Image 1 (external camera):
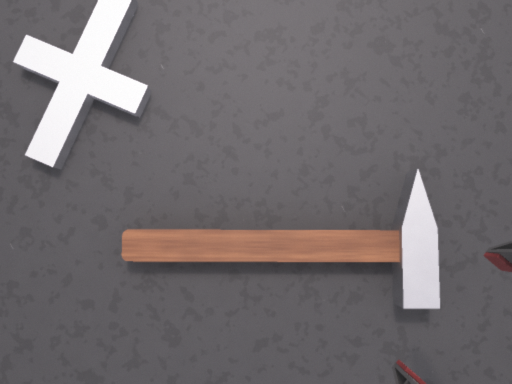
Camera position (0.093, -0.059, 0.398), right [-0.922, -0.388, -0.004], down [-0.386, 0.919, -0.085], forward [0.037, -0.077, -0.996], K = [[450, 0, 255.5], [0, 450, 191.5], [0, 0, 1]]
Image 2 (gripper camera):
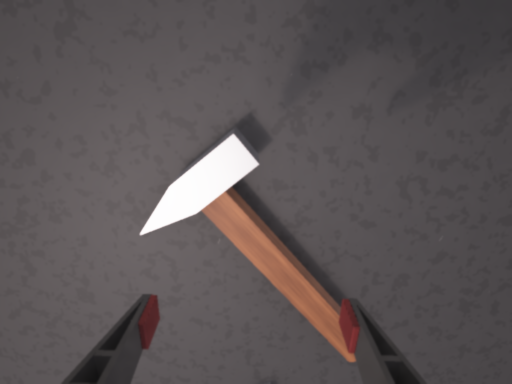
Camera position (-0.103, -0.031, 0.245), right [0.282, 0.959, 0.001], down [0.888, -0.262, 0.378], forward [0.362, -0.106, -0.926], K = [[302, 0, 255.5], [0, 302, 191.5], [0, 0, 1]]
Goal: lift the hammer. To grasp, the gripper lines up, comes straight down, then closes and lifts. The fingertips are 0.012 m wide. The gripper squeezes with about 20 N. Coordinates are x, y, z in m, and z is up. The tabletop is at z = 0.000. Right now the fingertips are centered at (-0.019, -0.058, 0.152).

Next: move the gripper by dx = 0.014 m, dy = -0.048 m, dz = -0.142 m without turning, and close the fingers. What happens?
A finger hits the hammer on the way in.

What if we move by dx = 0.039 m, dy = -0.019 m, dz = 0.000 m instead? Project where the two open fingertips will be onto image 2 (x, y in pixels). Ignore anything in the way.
(155, 381) and (315, 383)

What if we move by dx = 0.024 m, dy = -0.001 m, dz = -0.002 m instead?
(180, 345) and (347, 348)

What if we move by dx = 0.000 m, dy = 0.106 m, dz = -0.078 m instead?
(361, 172) and (480, 175)

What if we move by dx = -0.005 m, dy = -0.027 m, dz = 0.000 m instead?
(91, 311) and (271, 315)

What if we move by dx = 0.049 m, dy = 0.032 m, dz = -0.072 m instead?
(264, 272) and (372, 274)

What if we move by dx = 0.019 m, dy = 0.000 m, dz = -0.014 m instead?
(184, 314) and (339, 317)

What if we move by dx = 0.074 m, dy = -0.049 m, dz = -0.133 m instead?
(185, 273) and (264, 274)

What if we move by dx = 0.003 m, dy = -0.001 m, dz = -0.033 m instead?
(178, 263) and (321, 266)
